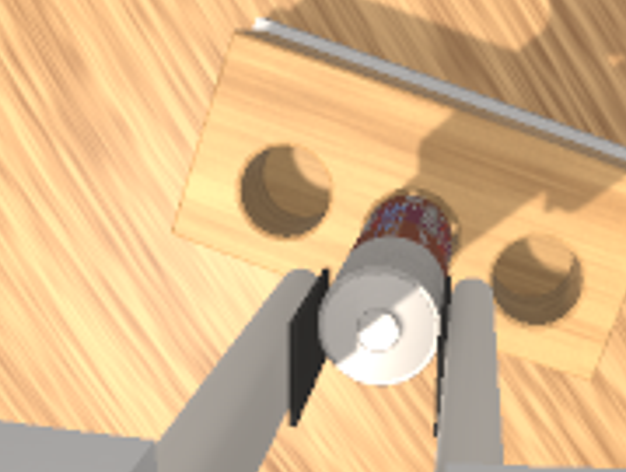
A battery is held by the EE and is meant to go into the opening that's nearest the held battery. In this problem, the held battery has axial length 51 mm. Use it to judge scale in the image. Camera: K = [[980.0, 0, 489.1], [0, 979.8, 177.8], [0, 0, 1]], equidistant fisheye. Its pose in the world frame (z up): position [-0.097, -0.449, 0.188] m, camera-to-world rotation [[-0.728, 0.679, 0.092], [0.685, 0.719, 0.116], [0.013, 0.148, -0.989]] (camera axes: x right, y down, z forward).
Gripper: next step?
It's lined up and straight, so slide it straight in.
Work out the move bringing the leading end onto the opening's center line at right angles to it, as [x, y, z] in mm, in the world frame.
[-0.1, 0.4, 0.0]
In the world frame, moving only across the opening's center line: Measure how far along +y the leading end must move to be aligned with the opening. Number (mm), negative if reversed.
+0.4
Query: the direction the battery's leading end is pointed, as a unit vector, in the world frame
[0.00, 0.00, -1.00]
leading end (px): (408, 237)
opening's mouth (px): (410, 237)
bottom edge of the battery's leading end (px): (409, 279)
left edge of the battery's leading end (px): (365, 237)
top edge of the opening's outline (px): (410, 191)
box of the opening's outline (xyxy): [364, 191, 457, 282]
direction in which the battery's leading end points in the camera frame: [-0.01, -0.15, 0.99]
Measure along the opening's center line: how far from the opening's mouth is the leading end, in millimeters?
Unclear when looking along the axis: roughly 0 to 4 mm. A side view would settle it.
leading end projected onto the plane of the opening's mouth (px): (408, 236)
